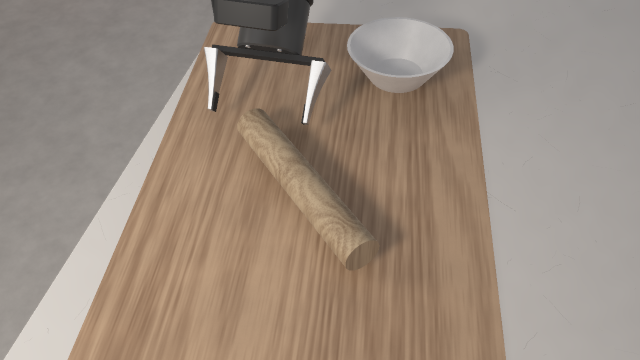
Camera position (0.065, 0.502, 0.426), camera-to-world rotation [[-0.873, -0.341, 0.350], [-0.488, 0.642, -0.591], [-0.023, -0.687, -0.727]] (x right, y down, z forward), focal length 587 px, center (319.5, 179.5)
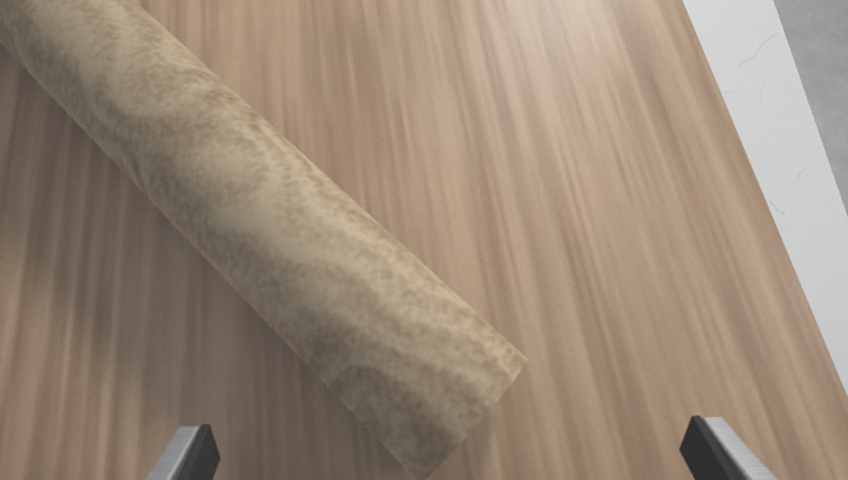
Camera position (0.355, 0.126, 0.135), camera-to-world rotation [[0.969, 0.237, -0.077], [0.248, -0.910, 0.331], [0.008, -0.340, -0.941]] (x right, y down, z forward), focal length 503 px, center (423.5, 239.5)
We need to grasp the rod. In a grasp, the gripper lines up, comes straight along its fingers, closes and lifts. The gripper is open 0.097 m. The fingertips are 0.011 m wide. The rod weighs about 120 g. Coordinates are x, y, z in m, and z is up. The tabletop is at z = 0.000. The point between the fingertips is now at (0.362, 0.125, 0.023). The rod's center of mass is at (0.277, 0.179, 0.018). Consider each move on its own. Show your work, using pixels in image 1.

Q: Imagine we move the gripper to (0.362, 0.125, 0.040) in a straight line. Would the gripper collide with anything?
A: Path of the gripper's tip: (257, 117) to (256, 104)
Height above the table: 0.023 m to 0.040 m
Nothing is in the way.
Answer: No

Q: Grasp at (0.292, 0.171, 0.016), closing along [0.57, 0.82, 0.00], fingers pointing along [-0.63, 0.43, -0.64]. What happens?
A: Open fingertips: (245, 188) and (336, 155)
Their height above the table: 0.016 m
Way in: clear.
The fingers overlap it by 0.035 m from their tips.
Width at the pads: 0.035 m
Once gripped, the pads press on it about 5° from head-on.
Weight: about 120 g
Center of mass: (301, 181)
The pads can hold that.
Answer: It's held firmly, and lifts cleanly.

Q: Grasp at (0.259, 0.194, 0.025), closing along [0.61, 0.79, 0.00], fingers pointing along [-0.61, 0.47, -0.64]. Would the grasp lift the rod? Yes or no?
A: Open fingertips: (260, 209) and (357, 177)
Their height above the table: 0.025 m
Way in: clear.
The fingers overlap it by 0.023 m from their tips.
Width at the pads: 0.034 m
Once gripped, the pads press on it about 15° from head-on.
Weight: about 120 g
Center of mass: (301, 181)
The pads can hold that.
Answer: Yes

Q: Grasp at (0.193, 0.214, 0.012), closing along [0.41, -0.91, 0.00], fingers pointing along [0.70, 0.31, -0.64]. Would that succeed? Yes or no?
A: Open fingertips: (361, 291) and (365, 202)
Their height above the table: 0.012 m
Way in: clear.
The fingers overlap it by 0.017 m from their tips.
They meet a corner or a slope.
That's too steep for friction to hold.
Answer: No

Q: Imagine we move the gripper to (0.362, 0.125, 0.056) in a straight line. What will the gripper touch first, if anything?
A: Path of the gripper's tip: (257, 117) to (254, 92)
Height above the table: 0.023 m to 0.056 m
Nothing is in the way.
Answer: Nothing
